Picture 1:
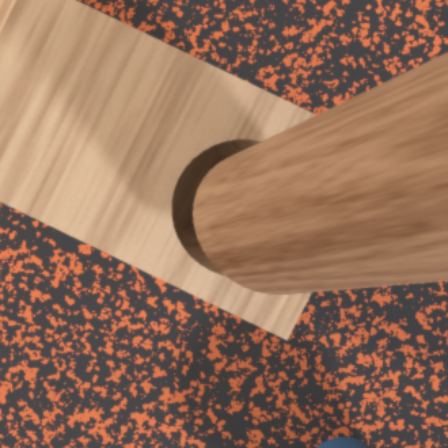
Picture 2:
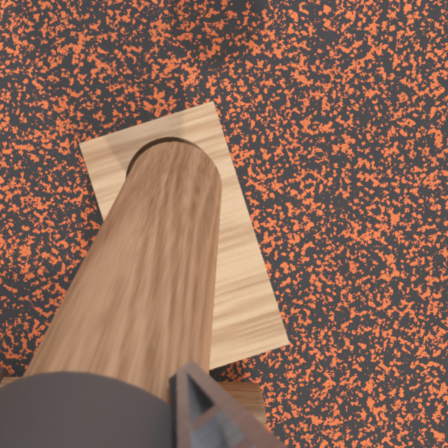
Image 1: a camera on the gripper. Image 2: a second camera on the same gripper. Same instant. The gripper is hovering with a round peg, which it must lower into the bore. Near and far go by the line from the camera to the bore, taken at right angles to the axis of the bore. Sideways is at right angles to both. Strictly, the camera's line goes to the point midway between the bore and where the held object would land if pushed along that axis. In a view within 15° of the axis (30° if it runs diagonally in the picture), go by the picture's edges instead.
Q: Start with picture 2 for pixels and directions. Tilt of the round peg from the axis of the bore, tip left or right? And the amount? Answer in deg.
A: Right, 10.1 degrees
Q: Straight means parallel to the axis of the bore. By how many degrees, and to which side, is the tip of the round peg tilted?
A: 10.1° to the right
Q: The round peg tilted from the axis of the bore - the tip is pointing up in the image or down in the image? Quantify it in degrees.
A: Up, 16.0 degrees
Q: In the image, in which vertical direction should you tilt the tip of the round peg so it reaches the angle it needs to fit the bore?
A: Down
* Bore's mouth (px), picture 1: (242, 208)
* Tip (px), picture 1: (267, 221)
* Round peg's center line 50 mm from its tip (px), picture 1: (395, 186)
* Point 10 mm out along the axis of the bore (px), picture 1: (265, 218)
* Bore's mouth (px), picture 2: (170, 182)
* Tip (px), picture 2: (174, 186)
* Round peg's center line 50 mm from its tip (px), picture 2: (151, 266)
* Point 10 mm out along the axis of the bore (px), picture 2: (172, 185)
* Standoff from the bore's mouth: 11.9 mm
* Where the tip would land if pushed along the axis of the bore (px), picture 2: (172, 182)
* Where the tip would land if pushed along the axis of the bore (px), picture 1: (240, 209)
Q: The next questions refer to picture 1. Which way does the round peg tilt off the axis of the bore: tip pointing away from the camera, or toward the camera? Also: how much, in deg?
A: Away, 11.8 degrees
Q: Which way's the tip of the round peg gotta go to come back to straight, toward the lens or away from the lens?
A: Toward
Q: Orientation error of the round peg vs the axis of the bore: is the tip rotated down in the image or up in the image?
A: Down
